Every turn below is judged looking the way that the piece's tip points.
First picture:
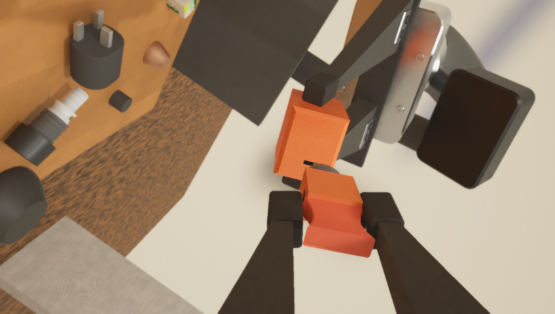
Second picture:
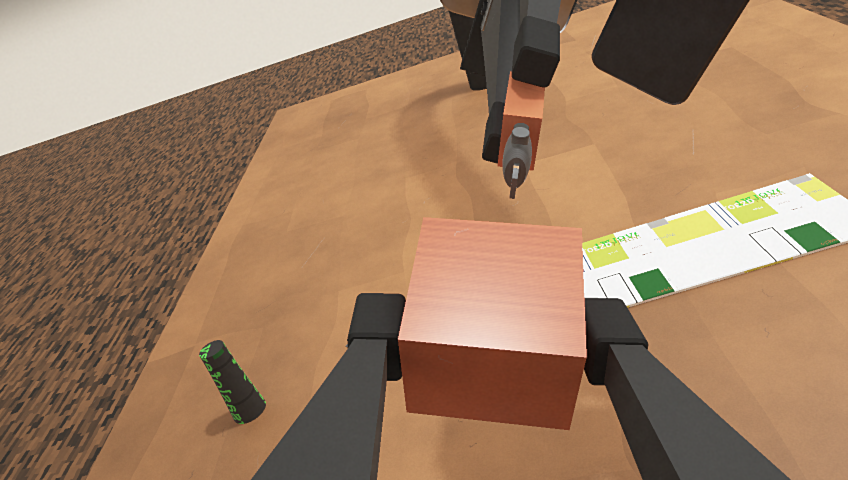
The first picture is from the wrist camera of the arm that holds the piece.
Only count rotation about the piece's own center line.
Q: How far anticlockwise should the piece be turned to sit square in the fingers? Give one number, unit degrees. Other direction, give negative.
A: 11.7
